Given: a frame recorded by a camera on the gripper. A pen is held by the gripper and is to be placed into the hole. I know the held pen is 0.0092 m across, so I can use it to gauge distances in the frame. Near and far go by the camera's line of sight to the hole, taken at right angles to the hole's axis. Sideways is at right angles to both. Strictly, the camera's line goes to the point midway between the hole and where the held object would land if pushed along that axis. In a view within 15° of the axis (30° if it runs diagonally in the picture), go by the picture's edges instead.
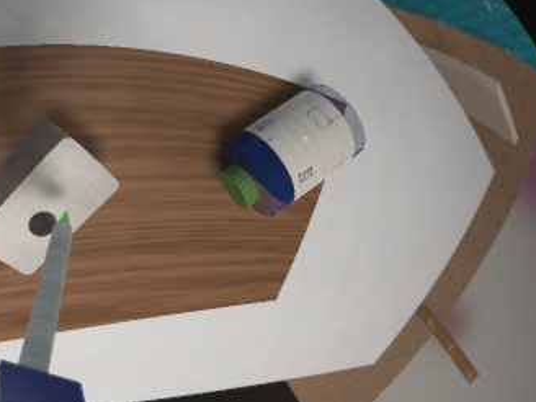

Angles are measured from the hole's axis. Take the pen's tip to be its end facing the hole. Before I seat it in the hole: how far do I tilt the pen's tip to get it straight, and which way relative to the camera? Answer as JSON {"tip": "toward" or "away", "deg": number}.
{"tip": "toward", "deg": 11}
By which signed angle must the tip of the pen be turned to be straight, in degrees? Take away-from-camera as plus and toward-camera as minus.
-11°
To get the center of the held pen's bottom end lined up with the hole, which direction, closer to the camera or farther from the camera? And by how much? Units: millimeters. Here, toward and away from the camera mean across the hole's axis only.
Farther, 8.4 mm
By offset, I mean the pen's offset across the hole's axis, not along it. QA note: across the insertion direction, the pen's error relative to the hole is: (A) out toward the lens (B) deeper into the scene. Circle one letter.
A
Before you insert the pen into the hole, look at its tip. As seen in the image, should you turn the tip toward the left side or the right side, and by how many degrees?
The left side, 18 degrees
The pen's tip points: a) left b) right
b
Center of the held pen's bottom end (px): [66, 212]
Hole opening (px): [42, 224]
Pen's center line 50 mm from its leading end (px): [55, 263]
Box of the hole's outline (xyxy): [28, 211, 56, 236]
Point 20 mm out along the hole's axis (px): [51, 242]
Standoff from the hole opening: 14.5 mm
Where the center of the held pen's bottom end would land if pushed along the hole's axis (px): [58, 200]
